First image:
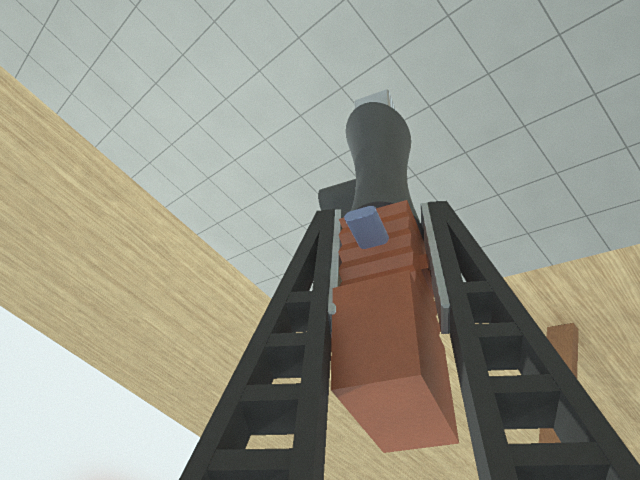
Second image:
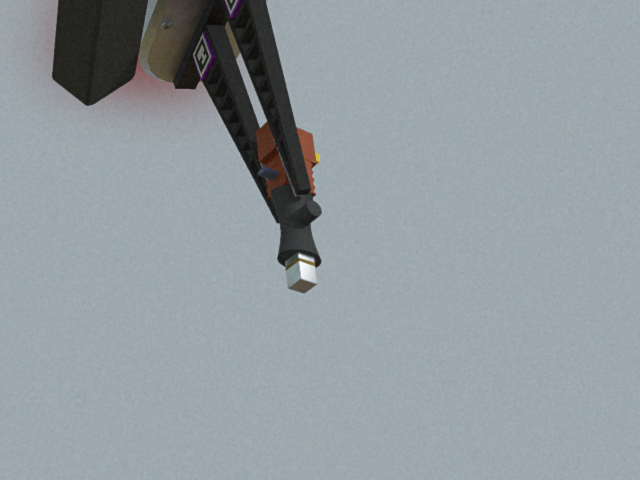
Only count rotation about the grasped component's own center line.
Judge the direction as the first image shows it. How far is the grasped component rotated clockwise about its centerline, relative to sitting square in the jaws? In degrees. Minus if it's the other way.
-15
